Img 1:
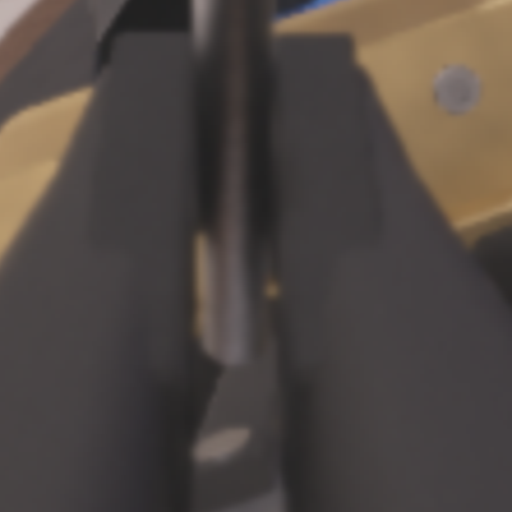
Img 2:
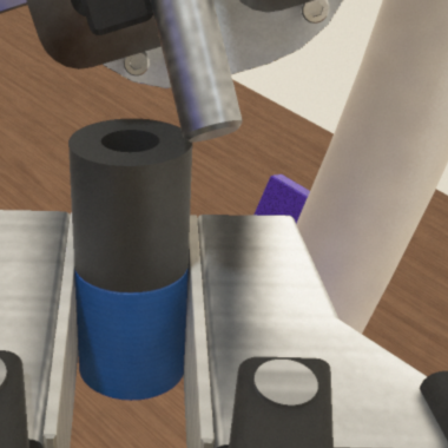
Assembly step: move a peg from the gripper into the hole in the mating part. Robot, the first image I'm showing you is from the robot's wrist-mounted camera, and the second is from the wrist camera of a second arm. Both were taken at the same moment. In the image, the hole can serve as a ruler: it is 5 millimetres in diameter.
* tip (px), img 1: (236, 337)
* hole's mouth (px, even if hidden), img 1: (346, 382)
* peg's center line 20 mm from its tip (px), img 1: (234, 141)
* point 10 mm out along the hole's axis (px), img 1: (300, 239)
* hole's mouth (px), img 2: (130, 140)
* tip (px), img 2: (213, 134)
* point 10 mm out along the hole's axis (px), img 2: (129, 20)
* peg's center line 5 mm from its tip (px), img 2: (198, 71)
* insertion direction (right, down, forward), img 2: [0.02, 0.85, 0.53]
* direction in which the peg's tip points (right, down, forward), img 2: [0.23, 0.97, -0.02]
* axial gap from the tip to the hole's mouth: 2.7 mm
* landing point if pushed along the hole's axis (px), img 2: (212, 166)
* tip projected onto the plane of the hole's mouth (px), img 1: (247, 374)

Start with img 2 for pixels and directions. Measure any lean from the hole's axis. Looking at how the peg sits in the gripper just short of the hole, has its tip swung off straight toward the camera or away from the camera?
Its tip has swung 32° toward the camera.

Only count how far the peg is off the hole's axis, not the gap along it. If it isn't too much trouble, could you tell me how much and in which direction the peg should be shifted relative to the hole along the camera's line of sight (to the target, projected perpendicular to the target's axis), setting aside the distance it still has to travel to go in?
5.2 mm away from the camera

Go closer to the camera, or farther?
Farther.

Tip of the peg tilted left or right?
Right

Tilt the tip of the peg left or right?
Left
